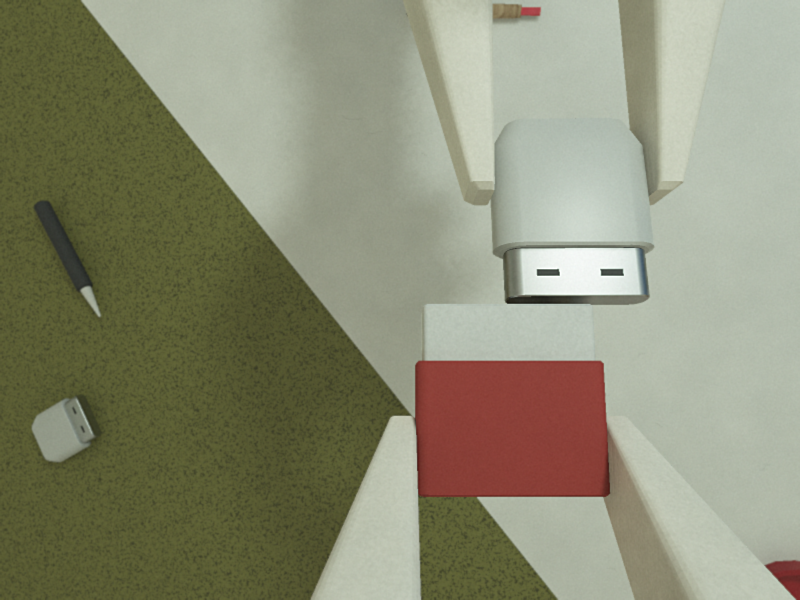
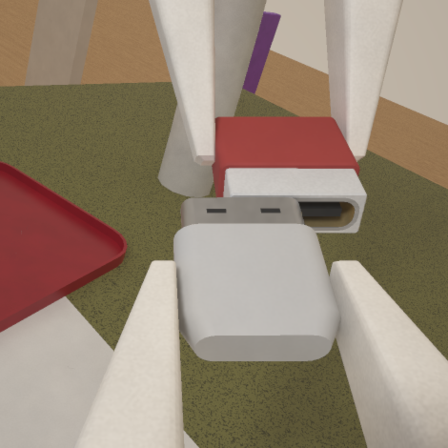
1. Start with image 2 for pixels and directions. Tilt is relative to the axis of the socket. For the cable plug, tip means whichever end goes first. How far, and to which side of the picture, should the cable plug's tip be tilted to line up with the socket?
2° to the left

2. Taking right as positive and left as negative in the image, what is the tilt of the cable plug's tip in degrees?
2°

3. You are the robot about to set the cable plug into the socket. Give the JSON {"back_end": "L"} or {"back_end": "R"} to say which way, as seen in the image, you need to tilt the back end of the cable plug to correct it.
{"back_end": "R"}

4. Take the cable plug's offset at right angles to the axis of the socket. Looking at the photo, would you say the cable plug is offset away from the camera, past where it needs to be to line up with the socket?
No

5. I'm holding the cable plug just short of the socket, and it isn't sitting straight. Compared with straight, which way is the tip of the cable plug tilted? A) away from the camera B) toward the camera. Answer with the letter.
B

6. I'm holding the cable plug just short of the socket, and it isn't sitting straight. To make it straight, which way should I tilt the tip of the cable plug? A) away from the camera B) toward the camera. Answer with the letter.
A

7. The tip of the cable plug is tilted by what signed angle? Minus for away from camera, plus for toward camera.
+6°

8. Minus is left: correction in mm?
13.1 mm

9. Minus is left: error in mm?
-13.1 mm
